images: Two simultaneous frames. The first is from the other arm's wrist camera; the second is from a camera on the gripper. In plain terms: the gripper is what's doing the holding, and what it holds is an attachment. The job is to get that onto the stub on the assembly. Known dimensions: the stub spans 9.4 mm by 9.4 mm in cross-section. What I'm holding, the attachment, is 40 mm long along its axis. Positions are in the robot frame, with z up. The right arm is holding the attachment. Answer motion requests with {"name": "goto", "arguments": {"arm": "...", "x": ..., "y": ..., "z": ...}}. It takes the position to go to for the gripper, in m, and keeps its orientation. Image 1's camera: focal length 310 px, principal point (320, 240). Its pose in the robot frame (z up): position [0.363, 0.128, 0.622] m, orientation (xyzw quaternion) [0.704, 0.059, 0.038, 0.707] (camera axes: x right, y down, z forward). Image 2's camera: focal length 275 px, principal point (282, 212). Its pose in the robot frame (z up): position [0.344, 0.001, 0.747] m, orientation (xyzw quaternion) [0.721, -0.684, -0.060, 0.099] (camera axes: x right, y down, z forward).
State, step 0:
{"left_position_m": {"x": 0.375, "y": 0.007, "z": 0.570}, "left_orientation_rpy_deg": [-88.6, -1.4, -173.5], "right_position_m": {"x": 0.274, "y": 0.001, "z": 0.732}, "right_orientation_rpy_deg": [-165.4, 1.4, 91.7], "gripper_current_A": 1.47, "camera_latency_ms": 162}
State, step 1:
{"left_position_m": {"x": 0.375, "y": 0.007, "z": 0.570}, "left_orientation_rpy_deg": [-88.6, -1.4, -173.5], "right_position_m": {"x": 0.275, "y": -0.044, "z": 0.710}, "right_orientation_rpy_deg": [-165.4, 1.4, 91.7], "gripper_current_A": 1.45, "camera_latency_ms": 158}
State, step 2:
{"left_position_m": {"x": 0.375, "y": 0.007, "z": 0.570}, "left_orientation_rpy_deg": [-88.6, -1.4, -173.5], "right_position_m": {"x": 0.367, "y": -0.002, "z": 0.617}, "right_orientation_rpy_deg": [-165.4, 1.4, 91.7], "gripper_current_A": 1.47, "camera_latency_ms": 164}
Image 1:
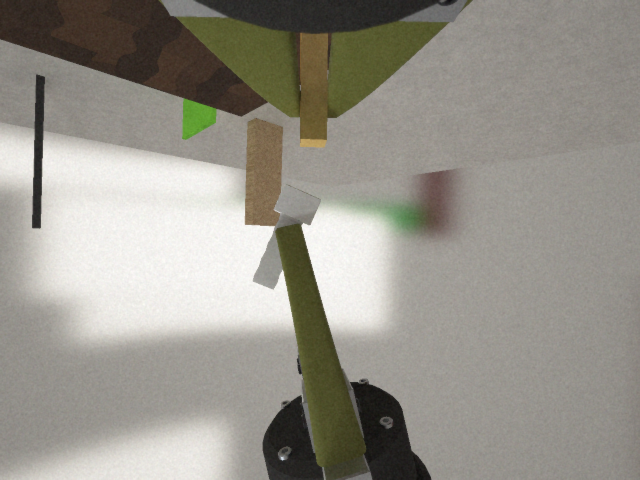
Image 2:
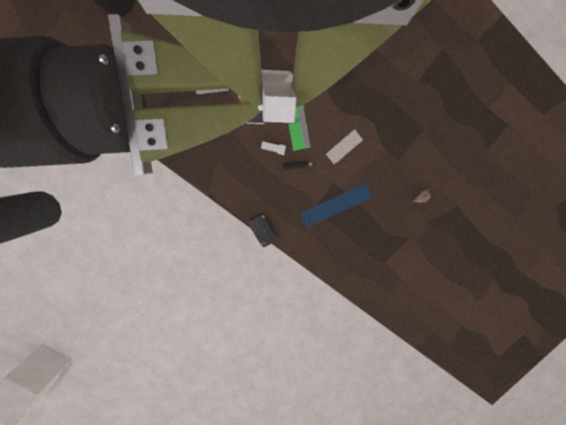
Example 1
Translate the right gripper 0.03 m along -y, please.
{"name": "goto", "arguments": {"arm": "right", "x": 0.367, "y": -0.032, "z": 0.617}}
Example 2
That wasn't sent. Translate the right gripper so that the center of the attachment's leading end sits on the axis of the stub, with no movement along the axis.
{"name": "goto", "arguments": {"arm": "right", "x": 0.370, "y": 0.013, "z": 0.617}}
